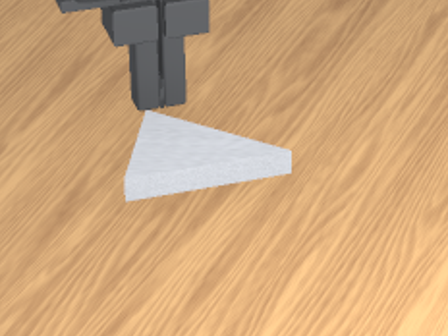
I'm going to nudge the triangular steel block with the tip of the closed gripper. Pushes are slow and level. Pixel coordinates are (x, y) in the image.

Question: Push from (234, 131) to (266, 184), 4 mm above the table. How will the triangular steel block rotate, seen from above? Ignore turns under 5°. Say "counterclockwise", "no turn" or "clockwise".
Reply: clockwise
